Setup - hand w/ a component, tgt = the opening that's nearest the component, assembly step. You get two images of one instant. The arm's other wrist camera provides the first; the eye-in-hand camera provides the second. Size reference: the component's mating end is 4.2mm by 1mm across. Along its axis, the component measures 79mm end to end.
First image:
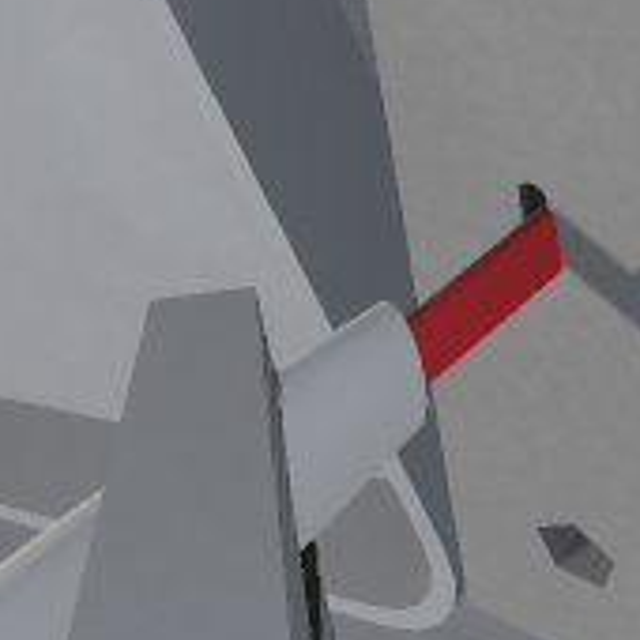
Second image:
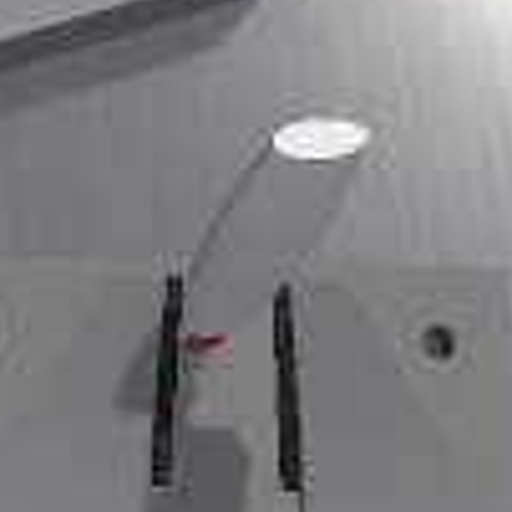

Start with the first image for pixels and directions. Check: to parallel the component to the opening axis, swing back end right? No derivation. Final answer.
yes
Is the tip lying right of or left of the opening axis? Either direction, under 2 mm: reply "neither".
neither
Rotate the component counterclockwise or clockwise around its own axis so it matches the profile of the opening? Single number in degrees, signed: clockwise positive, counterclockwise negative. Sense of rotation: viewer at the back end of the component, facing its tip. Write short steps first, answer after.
Across its tip, its midline runs from (546, 206) to (556, 271)
Matched to the opening, that would run from (551, 208) to (551, 269)
So it's rolled about 9° counterclockwise
=> 9
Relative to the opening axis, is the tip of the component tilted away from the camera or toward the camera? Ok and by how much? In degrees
3° away
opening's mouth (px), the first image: (535, 216)
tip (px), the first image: (551, 239)
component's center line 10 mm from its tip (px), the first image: (435, 335)
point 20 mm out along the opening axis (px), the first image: (336, 479)
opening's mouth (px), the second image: (205, 335)
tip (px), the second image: (199, 345)
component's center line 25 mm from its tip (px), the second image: (227, 298)
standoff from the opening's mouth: 0.5 mm
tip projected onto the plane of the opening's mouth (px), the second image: (199, 345)
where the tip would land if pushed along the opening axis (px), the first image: (555, 233)
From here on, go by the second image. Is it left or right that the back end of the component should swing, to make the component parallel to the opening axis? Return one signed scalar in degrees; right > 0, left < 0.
-8
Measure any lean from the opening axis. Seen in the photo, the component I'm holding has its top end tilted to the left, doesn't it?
No
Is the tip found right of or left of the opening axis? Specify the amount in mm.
0.8 mm left
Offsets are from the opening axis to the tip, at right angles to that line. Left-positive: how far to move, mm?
-0.8 mm
